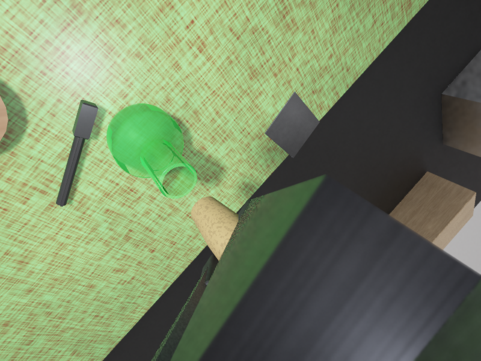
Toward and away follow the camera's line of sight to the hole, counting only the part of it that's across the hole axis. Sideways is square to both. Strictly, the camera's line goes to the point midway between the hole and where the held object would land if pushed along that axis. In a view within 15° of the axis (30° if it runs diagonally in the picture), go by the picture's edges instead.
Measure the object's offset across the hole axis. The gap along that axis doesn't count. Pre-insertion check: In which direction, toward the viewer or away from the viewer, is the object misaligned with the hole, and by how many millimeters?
Toward the viewer, 3.7 mm
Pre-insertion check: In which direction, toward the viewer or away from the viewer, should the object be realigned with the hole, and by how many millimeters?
Away from the viewer, 3.7 mm
